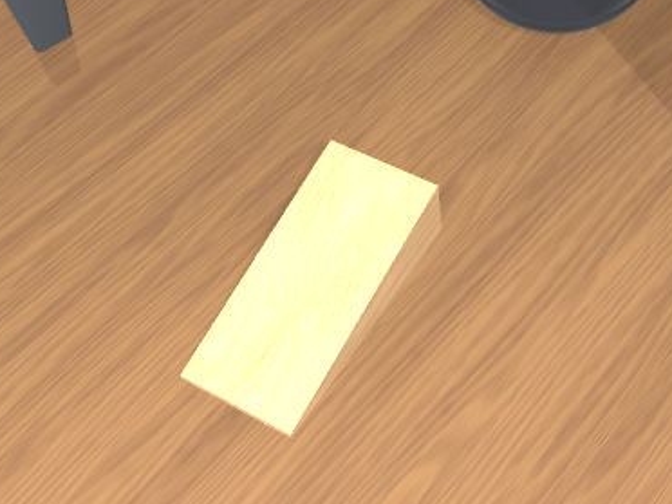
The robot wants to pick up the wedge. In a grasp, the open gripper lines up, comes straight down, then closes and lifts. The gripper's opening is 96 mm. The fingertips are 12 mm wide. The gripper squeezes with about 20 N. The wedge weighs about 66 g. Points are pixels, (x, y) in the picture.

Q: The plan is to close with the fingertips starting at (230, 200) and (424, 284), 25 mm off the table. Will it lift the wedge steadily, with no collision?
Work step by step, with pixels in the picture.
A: Way in: clear.
Between the pads: nothing. They close 3 mm short of it.
Answer: No
